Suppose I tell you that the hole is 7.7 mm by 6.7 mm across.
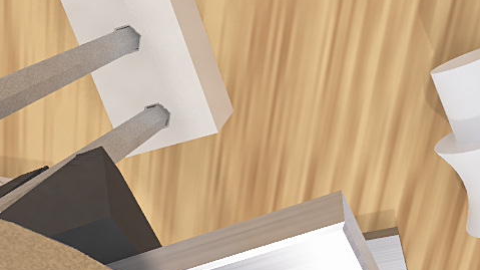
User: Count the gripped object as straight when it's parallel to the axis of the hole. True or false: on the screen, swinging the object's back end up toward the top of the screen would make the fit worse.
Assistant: True
